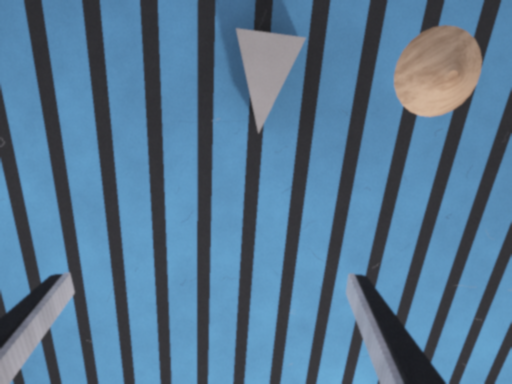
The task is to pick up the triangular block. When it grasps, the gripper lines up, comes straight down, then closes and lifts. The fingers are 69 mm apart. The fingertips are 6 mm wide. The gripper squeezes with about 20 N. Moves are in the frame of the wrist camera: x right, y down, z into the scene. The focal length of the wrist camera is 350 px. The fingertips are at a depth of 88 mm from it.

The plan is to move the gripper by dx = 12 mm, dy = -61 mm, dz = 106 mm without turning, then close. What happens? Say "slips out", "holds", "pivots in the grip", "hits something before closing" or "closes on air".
holds

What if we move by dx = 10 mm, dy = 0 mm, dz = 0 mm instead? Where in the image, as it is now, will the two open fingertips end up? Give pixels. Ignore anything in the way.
[111, 282] and [384, 283]

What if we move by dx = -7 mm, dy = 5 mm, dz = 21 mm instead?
[85, 281] and [307, 281]
